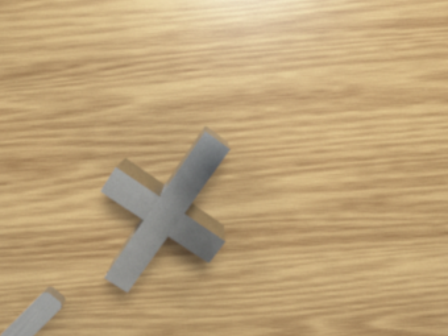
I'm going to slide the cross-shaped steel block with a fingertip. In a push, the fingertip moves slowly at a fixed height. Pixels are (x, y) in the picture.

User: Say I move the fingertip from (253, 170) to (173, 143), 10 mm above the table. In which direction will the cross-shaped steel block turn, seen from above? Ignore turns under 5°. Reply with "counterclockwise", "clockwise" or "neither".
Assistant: counterclockwise
